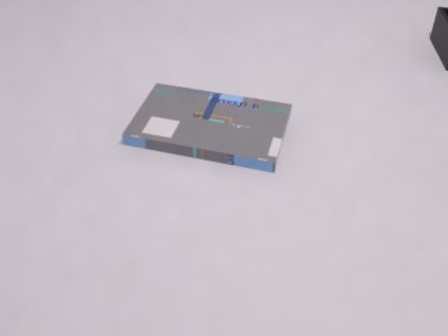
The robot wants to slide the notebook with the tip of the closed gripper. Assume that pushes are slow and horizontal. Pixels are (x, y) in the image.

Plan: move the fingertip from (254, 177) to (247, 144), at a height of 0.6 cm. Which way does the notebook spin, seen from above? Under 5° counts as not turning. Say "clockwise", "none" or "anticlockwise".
anticlockwise
